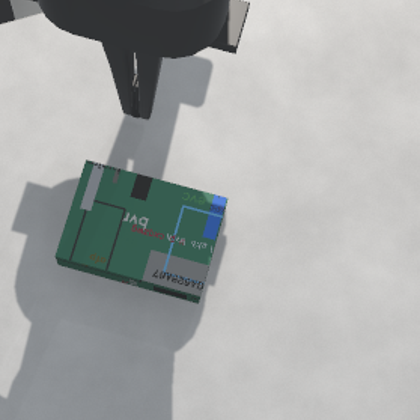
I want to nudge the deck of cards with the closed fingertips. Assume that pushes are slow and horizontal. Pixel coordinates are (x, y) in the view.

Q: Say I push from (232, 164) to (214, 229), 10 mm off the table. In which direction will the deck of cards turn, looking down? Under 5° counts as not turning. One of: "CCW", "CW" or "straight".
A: CW

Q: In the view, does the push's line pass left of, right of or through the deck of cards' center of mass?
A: Right of it

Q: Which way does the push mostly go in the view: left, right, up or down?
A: down
